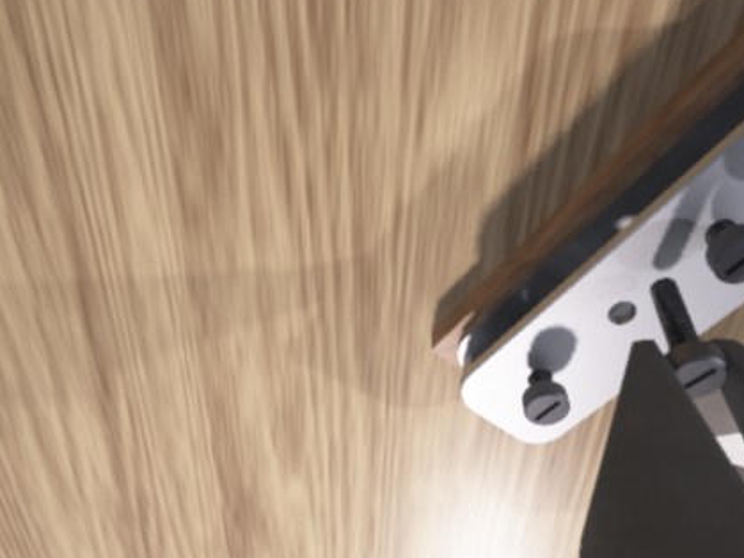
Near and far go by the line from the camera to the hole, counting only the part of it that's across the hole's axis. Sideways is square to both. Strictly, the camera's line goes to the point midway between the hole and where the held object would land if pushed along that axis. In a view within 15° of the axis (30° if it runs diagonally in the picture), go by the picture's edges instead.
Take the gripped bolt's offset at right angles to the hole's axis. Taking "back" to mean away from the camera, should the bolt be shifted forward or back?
back

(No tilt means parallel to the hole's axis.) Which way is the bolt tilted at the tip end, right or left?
Right

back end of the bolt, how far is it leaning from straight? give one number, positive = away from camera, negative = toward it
+3°

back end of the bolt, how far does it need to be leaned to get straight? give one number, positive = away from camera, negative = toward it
-3°

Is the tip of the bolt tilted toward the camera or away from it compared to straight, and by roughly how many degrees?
Toward the camera, 3°

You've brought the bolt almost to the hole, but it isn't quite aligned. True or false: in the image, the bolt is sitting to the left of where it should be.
False
